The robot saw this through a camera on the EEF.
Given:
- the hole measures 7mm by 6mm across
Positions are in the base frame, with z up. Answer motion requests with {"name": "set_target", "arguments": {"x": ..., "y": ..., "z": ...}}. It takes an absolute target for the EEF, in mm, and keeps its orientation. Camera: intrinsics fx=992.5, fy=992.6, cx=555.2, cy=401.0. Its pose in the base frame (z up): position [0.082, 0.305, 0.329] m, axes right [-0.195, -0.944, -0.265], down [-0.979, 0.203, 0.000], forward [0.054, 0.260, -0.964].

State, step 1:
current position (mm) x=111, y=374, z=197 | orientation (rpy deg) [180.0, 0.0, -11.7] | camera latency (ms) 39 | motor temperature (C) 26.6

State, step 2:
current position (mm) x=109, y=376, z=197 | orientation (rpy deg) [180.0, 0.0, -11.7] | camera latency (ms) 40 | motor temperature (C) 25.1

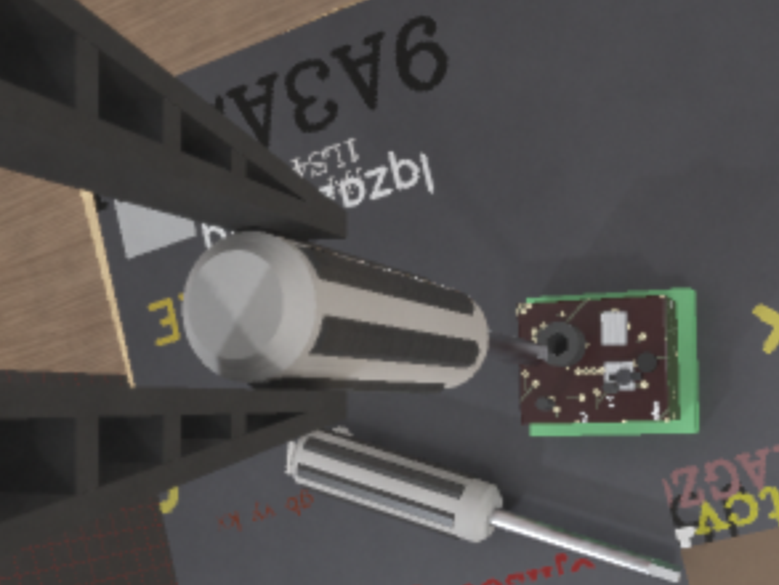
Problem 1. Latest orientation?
[180.0, 0.0, -11.7]
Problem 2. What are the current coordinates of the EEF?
x=109, y=376, z=197
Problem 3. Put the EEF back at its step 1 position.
{"name": "set_target", "arguments": {"x": 111, "y": 374, "z": 197}}
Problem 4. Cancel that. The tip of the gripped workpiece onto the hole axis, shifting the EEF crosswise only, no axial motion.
{"name": "set_target", "arguments": {"x": 114, "y": 377, "z": 197}}
